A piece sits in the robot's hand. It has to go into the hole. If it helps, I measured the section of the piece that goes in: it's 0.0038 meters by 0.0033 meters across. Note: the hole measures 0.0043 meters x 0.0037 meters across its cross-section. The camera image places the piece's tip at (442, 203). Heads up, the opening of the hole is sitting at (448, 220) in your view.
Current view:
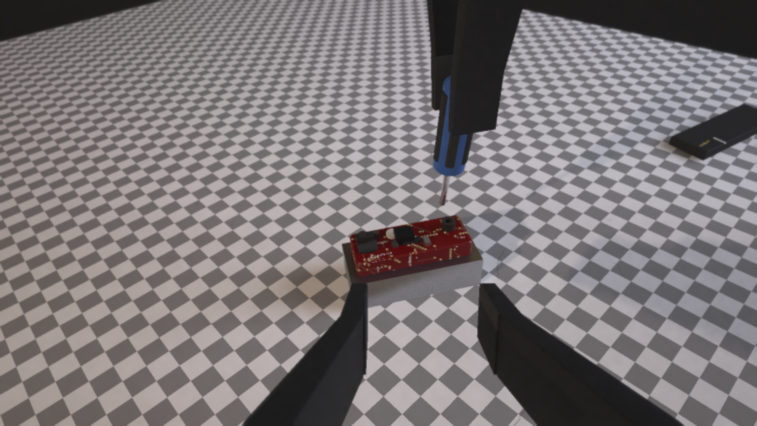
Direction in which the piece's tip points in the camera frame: [0.00, 0.61, 0.79]
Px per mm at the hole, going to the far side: 1.1
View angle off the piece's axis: 39.1°
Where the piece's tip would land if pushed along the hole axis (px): (441, 215)
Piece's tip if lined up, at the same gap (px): (449, 208)

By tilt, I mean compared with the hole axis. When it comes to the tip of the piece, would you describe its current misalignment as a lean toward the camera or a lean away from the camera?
Away

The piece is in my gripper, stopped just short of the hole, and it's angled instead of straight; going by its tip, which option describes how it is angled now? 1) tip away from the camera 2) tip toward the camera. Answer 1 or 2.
1

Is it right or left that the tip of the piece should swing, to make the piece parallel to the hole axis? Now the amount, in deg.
Right, 4.8°

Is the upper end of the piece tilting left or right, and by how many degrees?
Right, 4.8 degrees

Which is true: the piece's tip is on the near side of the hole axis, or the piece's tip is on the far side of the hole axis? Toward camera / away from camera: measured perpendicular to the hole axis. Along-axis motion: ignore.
Far side

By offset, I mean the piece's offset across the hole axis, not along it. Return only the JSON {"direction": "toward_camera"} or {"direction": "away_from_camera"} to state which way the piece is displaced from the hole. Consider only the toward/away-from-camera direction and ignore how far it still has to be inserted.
{"direction": "away_from_camera"}

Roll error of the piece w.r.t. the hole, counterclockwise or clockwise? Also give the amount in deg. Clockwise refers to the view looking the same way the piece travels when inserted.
Hard to tell from this view: probably between 34.0° clockwise and 22.0° counterclockwise. A closer look or another angle would help.
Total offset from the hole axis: 5.8 mm
